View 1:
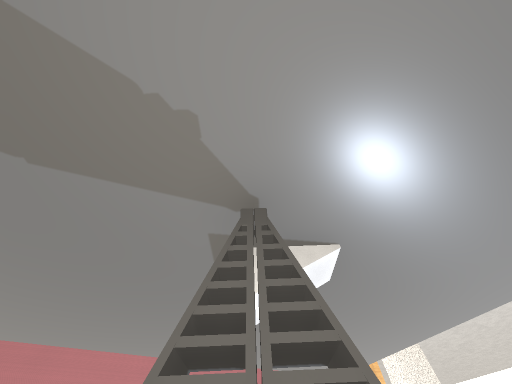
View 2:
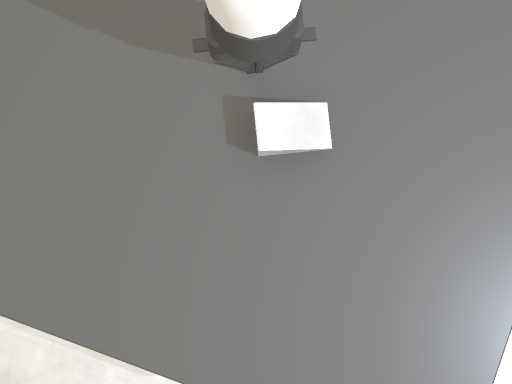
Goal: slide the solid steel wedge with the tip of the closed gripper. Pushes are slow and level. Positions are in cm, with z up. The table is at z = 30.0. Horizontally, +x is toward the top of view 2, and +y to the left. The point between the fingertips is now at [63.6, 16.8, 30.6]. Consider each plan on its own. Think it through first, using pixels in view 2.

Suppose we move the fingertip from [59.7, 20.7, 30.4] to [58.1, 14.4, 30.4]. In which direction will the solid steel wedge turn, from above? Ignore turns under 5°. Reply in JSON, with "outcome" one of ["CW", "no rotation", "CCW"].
Center of mass: [282, 128]
Path: [215, 107] to [278, 123]
Looking along the push, its line passes 0.5 cm left of the center of mass.
Pushing on the left turns it clockwise.
Answer: {"outcome": "CW"}

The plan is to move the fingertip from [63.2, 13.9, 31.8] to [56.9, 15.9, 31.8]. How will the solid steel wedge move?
Center of mass: [282, 128]
Path: [284, 68] to [264, 133]
Looking along the push, its line passes 1.5 cm right of the center of mass.
Pushing on the right turns it counterclockwise.
Answer: It slides, and turns counterclockwise by about 25° (seen from above).
